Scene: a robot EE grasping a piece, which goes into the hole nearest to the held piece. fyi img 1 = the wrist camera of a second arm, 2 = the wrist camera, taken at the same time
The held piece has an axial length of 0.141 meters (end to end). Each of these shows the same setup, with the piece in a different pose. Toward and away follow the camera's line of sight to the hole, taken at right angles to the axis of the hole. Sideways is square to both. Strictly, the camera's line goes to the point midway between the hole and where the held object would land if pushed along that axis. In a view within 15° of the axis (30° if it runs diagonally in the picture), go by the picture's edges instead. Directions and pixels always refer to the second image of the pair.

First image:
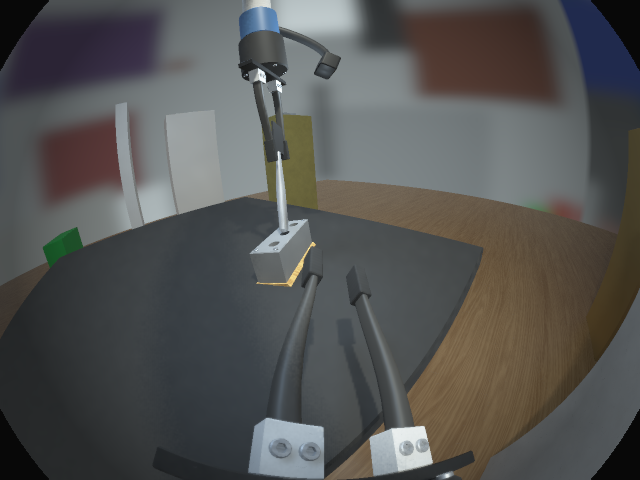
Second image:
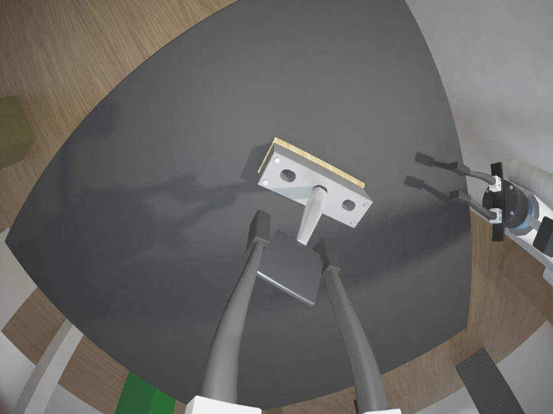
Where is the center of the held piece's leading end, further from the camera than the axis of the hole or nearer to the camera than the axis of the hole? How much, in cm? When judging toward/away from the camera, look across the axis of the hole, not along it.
Further, 0.03 cm
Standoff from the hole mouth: 0.14 cm

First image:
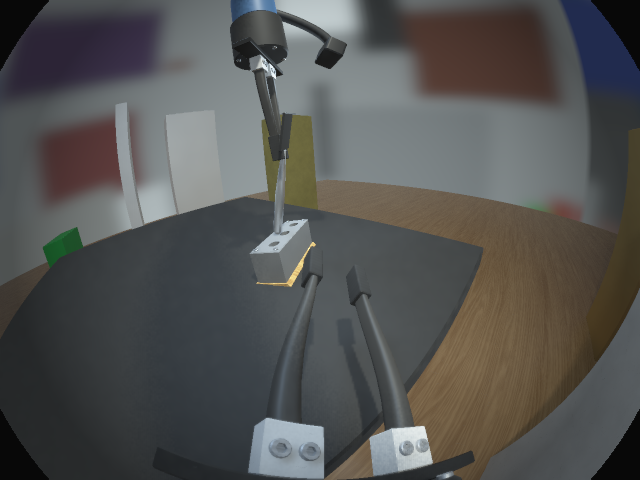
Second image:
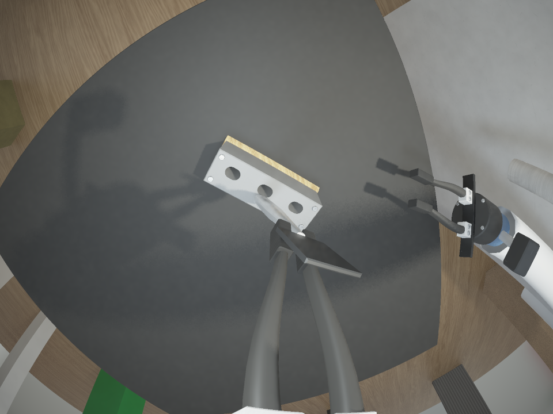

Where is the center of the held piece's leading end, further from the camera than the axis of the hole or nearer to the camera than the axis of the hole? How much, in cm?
Further, 0.85 cm
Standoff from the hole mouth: 0.13 cm

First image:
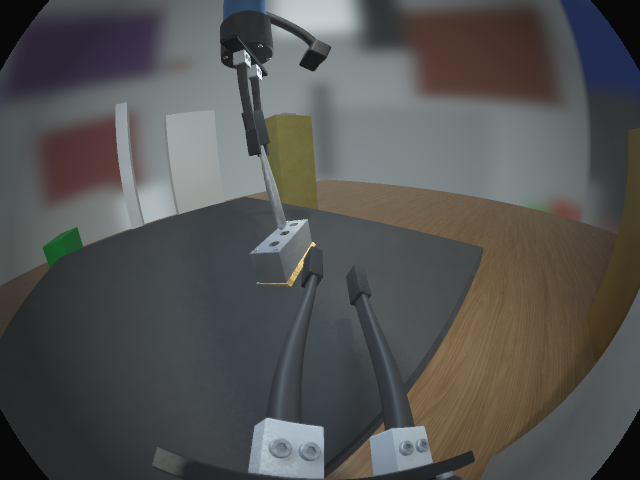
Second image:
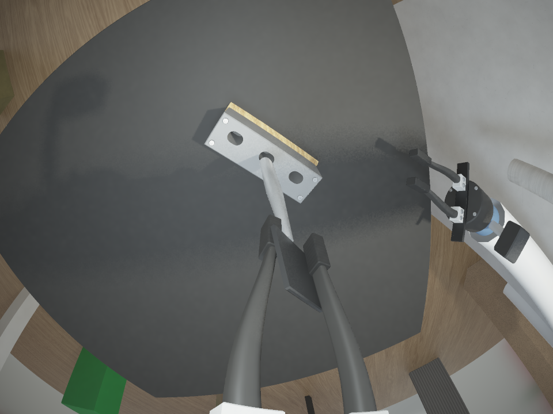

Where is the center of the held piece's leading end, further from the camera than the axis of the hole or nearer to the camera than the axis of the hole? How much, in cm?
Further, 0.12 cm
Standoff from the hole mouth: 0.66 cm

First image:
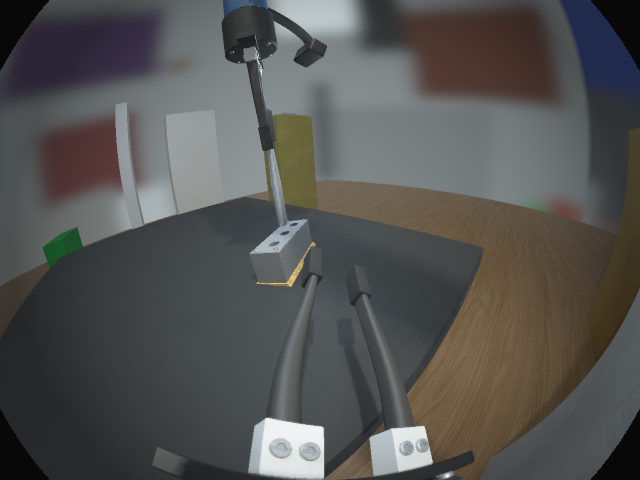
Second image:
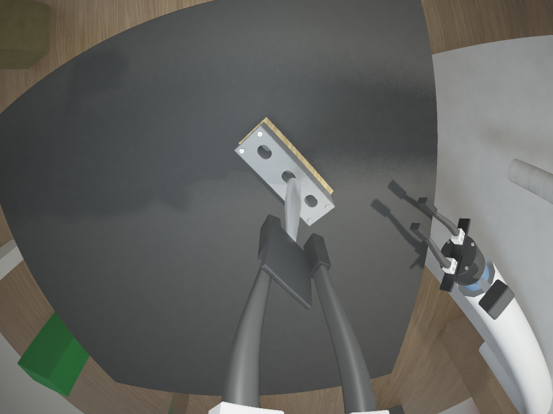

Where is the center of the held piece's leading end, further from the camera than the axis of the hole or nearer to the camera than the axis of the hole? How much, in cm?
Further, 0.20 cm
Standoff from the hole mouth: 1.13 cm
